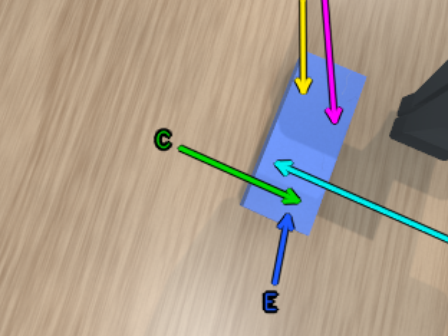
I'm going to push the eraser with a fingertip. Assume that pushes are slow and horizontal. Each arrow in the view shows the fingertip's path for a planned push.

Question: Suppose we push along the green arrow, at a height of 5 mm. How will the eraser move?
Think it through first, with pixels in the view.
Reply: The push goes from [180, 148] to [297, 200].
In the view, it goes mostly right.
The center of mass is at [302, 141].
The push's line passes below the center of mass.
Pushing right, below the center of mass, turns it counterclockwise.
Answer: It slides, and turns counterclockwise by about 45° (seen from above).
